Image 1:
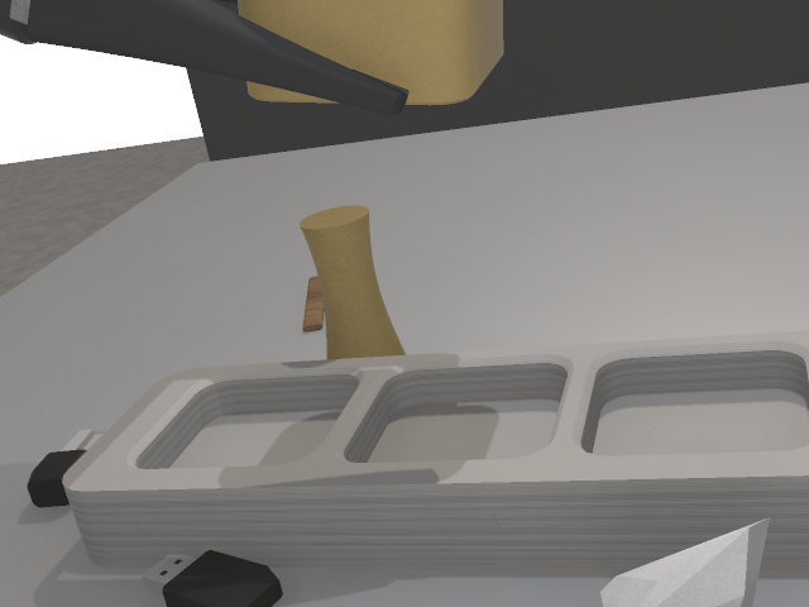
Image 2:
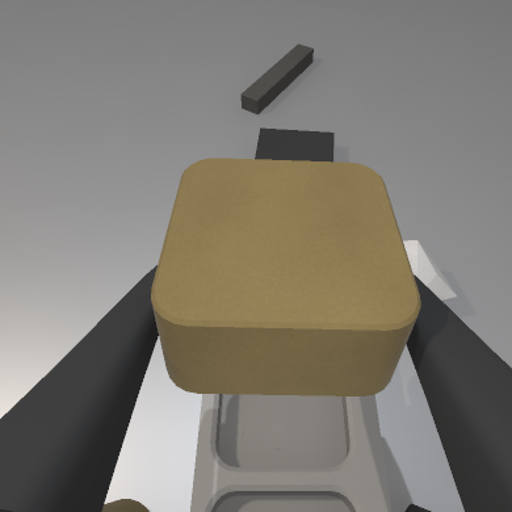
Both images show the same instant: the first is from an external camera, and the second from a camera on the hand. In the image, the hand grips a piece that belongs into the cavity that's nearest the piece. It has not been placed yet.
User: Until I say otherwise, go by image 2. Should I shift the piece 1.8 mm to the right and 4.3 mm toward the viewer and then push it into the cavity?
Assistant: Not yet. That move goes the wrong way. Swing the piece's top 2° to the left and 9° toward the viewer, pivoting on its leading end. Move the piece 1.8 mm to the right and 4.3 mm away from the viewer. Then slide it straight in.
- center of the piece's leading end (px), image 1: [381, 74]
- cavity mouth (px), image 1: [458, 404]
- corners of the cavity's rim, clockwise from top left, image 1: [390, 365], [570, 355], [542, 453], [332, 460]
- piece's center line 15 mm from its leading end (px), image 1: [378, 14]
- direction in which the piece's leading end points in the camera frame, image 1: [0.05, 0.90, 0.44]
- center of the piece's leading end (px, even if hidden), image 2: [279, 298]
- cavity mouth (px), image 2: [282, 393]
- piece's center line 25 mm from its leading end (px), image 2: [284, 235]
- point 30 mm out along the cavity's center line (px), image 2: [283, 368]
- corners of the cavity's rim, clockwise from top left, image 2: [223, 332], [339, 332], [353, 466], [212, 466]
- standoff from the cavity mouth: 94.6 mm
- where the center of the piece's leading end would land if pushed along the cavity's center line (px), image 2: [278, 403]
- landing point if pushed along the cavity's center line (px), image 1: [445, 402]
